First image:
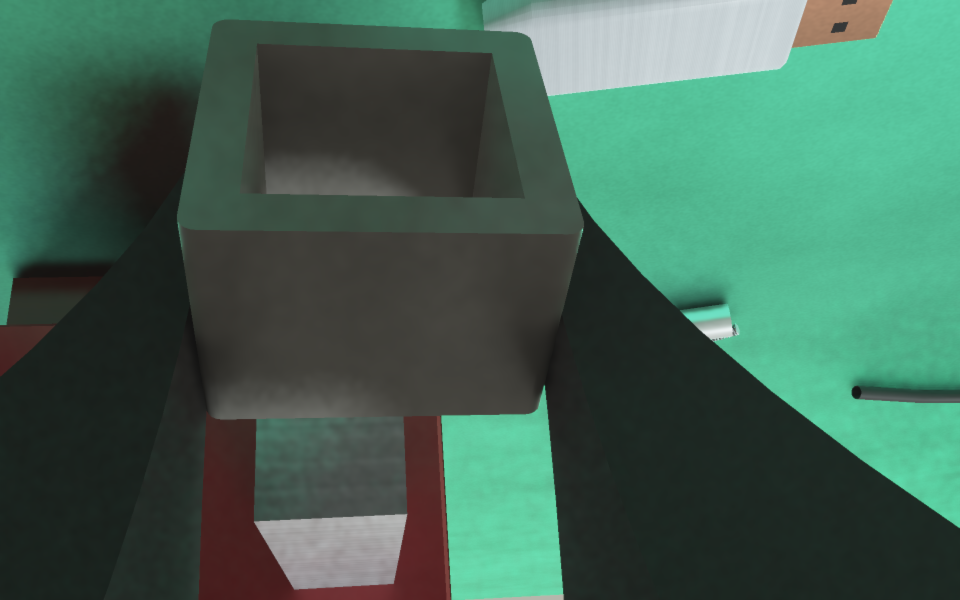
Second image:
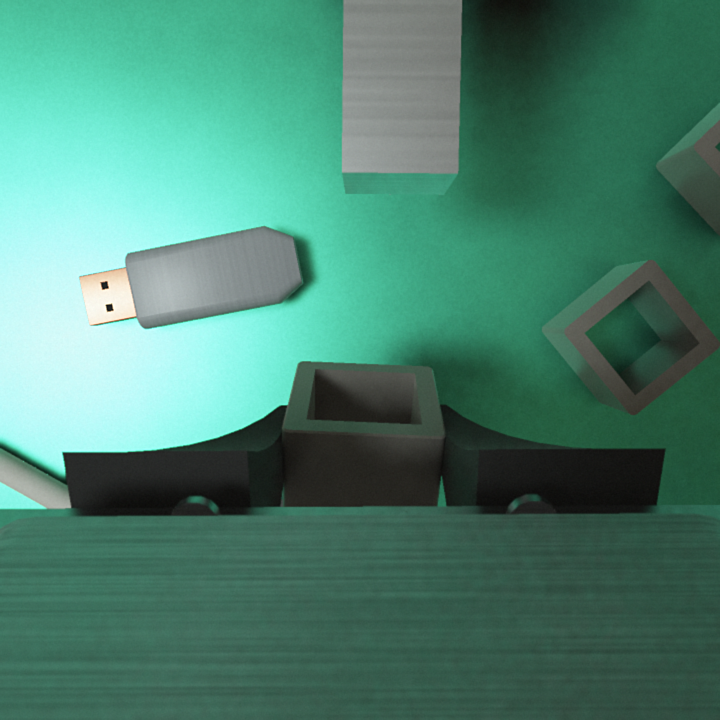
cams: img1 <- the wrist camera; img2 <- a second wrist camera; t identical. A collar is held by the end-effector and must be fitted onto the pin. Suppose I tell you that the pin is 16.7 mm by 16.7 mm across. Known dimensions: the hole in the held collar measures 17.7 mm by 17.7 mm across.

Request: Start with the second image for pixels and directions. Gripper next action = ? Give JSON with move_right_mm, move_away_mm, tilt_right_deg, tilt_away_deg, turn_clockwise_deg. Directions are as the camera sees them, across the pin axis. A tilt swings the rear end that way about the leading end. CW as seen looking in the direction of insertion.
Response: {"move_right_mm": 4.7, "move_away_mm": -2.7, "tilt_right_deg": 2, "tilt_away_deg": -21, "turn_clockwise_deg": 0}
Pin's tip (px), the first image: (330, 443)
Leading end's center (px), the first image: (372, 300)
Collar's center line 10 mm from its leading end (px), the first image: (376, 206)
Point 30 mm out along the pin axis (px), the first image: (317, 349)
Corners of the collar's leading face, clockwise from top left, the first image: (231, 203), (500, 207), (541, 416), (204, 422)
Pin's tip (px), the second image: (397, 184)
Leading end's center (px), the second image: (364, 394)
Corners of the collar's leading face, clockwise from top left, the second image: (297, 359), (432, 365), (447, 437), (281, 430)
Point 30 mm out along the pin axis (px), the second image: (394, 375)
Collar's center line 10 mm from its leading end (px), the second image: (362, 446)
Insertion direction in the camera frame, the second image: [0.01, -1.00, -0.07]
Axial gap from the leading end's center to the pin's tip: 33.6 mm
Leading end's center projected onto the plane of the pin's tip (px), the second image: (367, 187)
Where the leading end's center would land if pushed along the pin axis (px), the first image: (371, 418)
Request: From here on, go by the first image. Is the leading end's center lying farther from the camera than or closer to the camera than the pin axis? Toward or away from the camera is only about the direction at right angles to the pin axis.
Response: Farther
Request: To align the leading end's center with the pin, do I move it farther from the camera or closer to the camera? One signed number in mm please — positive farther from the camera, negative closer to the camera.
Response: -2.6
